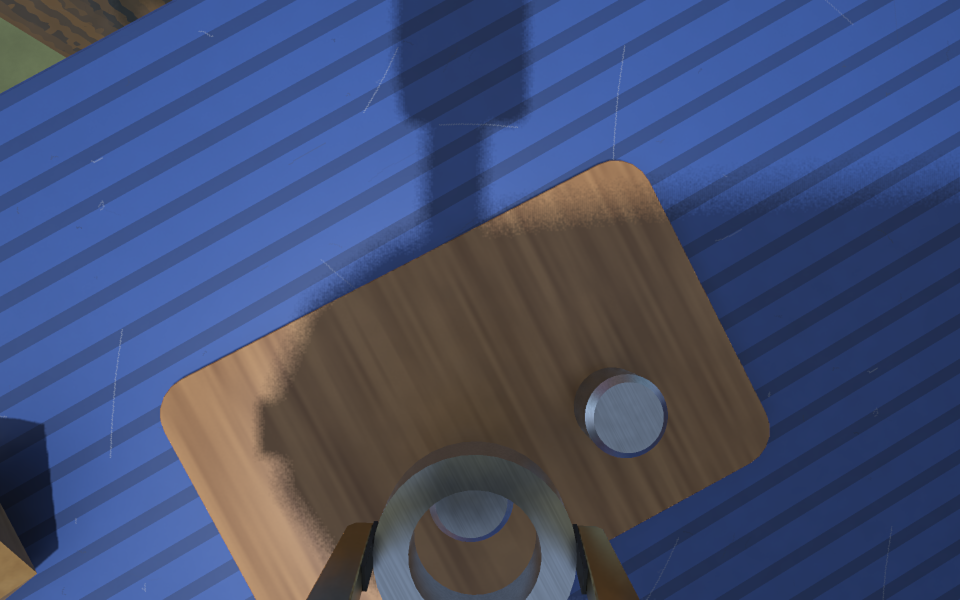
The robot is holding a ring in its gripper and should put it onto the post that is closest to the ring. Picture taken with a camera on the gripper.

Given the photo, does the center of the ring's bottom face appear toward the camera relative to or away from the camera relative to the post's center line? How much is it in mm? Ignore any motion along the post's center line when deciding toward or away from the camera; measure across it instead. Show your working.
Leading end at x=475, y=534, post at x=471, y=502
Gap along the axis ≈ 25.0 mm
Pushed straight on, it lands at x=471, y=495
Its miss has a component of 6.9 px toward the camera
Scale that way ≈ 3.59 px/mm
Offset = 6.9 / 3.59 = 1.9 mm
Final answer: toward, 1.9 mm
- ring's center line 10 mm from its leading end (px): x=474, y=554
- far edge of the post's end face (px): x=475, y=537
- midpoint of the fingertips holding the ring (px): x=475, y=533
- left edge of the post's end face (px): x=435, y=506
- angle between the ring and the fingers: 14 degrees
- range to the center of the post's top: 16.4 cm
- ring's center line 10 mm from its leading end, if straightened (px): x=477, y=554
